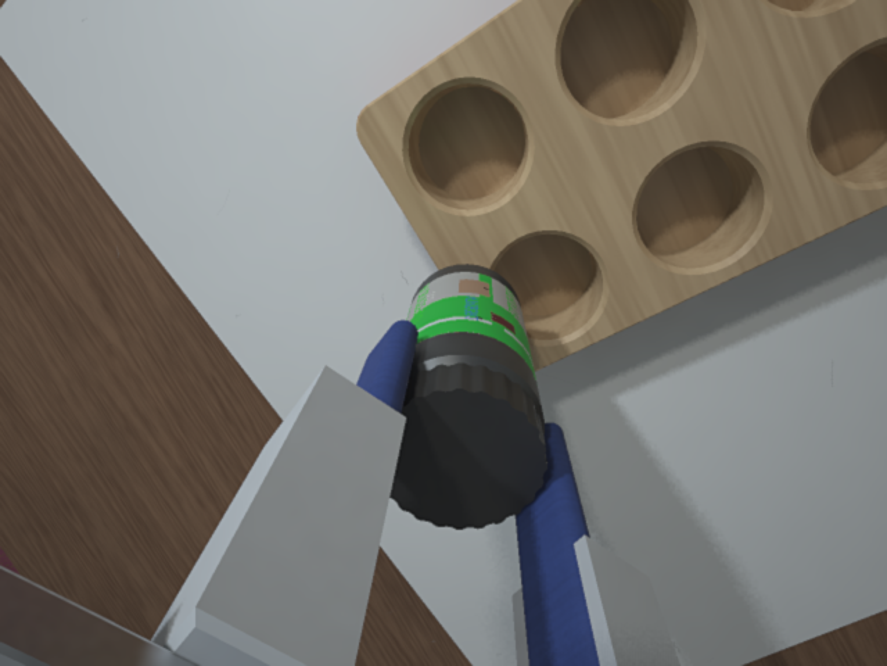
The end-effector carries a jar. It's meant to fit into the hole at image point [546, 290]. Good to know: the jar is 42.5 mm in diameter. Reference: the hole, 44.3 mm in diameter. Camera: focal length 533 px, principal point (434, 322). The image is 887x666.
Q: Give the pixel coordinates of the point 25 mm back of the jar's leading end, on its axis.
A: (464, 344)
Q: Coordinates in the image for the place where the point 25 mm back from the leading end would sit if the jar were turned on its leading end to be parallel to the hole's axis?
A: (461, 341)
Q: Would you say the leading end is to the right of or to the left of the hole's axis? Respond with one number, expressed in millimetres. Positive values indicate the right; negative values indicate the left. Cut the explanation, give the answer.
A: -31.5
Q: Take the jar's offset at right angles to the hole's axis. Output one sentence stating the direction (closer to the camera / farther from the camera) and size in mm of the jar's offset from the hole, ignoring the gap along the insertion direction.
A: The jar is 4.0 mm farther from the camera.
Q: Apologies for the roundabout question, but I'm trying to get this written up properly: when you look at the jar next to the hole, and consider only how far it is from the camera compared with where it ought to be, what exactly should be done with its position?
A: Move it closer to the camera
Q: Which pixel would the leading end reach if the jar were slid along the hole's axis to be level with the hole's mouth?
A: (467, 303)
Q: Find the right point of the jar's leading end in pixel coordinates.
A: (515, 312)
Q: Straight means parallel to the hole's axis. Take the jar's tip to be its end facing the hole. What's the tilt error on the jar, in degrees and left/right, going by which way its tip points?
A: 2° left
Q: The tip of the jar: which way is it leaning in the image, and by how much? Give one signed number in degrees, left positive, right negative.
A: 2°
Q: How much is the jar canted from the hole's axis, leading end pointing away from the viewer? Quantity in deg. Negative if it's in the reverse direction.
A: -2
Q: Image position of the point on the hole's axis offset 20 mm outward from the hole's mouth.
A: (550, 308)
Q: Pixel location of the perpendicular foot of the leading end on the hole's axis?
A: (549, 301)
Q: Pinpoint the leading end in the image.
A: (465, 315)
